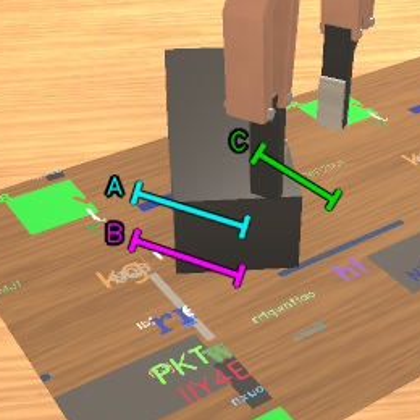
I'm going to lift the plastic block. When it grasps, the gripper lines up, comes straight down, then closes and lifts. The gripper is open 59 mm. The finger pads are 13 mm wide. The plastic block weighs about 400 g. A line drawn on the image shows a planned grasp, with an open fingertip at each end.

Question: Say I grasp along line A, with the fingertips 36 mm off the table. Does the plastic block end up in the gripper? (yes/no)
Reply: no
